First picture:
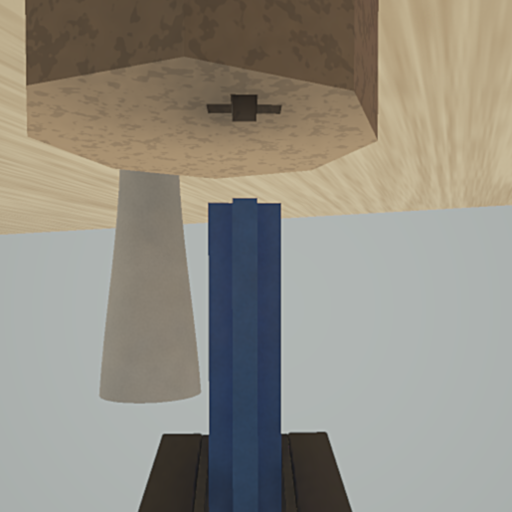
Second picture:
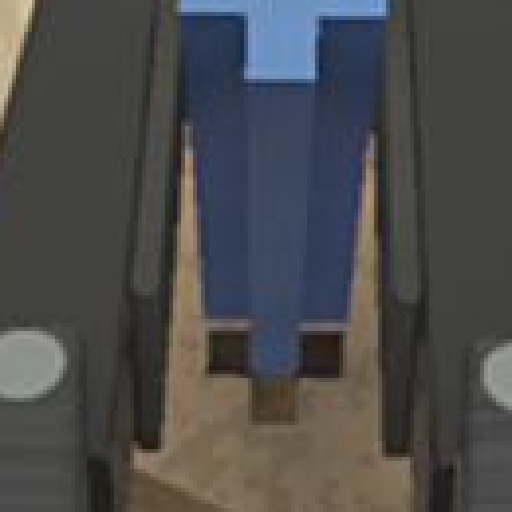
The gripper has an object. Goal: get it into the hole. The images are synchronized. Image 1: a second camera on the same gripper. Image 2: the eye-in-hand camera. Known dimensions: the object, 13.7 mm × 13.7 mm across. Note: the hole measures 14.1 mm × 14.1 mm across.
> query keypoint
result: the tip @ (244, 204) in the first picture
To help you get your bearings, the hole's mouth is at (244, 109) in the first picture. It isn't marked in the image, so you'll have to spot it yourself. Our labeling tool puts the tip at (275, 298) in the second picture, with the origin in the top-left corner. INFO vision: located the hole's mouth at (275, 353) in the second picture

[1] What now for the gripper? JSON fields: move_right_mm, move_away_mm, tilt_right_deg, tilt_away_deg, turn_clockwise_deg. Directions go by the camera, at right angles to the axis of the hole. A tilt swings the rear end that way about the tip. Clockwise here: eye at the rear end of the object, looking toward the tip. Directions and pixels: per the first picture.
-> {"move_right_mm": -0.1, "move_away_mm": 0.0, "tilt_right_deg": 0, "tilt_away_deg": 0, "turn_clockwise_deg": 0}
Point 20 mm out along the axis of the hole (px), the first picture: (244, 215)
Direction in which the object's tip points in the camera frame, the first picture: [0.00, -1.00, -0.02]
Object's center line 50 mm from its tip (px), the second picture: (280, 88)
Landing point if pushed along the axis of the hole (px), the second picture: (274, 353)
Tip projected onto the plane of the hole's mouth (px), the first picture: (244, 109)
